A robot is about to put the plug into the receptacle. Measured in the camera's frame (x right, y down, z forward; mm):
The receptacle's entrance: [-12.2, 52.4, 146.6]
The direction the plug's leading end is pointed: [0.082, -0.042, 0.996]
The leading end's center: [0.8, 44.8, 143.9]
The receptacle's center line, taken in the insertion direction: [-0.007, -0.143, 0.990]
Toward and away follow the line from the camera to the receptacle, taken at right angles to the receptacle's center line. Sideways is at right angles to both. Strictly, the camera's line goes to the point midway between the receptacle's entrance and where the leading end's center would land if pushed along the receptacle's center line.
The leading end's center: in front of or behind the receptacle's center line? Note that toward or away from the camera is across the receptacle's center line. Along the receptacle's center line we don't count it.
In front

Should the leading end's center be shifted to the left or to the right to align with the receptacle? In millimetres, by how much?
12.4 mm left

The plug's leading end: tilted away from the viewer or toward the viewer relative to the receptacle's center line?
Away

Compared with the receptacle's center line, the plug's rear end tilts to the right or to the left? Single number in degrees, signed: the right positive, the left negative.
-6
